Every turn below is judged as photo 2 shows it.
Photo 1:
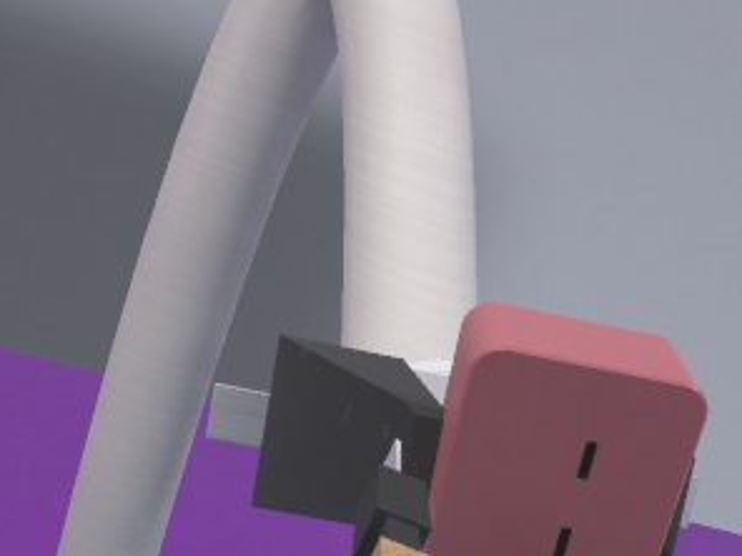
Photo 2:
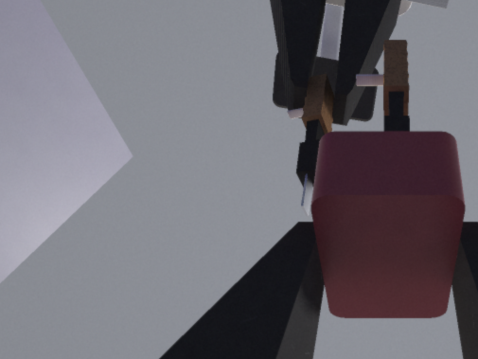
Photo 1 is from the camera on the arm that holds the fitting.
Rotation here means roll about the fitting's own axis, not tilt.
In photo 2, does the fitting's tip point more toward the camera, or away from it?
toward

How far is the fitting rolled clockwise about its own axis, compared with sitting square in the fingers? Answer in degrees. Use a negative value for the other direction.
-24

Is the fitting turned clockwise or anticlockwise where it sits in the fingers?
anticlockwise
